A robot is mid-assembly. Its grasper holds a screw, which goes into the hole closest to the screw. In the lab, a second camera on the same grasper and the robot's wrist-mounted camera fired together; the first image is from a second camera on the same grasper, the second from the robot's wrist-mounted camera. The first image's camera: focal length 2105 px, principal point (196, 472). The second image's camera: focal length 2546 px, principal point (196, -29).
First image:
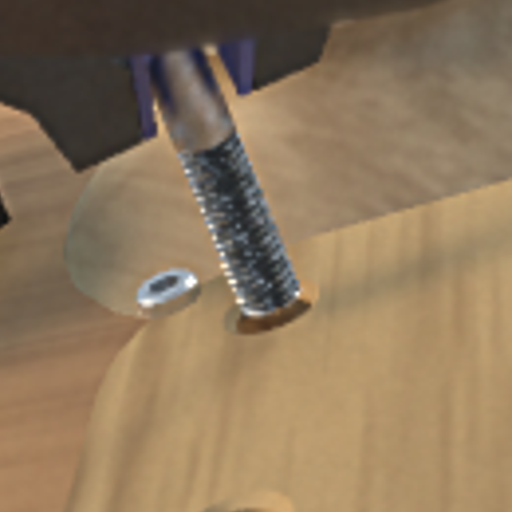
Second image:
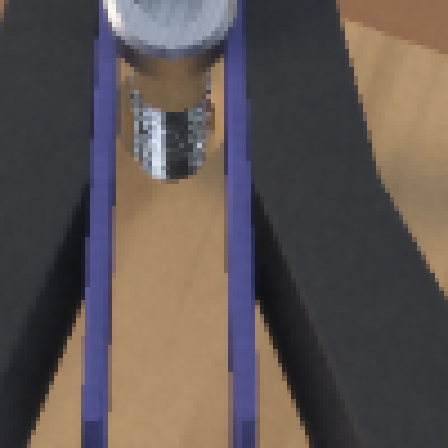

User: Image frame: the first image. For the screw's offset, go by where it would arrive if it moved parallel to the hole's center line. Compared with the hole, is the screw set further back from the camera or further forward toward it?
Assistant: Further forward
